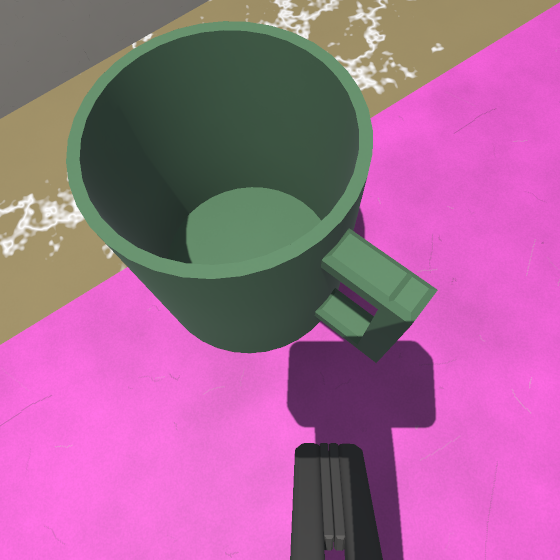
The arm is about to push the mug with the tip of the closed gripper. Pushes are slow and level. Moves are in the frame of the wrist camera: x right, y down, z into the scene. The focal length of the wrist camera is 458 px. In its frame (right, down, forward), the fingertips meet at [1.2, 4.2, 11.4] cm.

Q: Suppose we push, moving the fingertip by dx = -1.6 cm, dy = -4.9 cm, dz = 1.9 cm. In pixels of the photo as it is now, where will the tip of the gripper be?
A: [266, 256]

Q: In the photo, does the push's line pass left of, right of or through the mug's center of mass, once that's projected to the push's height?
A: Through it

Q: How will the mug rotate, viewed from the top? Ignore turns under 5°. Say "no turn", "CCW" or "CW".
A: no turn

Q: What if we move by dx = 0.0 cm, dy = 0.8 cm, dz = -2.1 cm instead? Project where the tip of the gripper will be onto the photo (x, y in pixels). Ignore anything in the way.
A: [339, 527]

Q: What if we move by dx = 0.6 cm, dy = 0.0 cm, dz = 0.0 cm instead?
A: [353, 449]
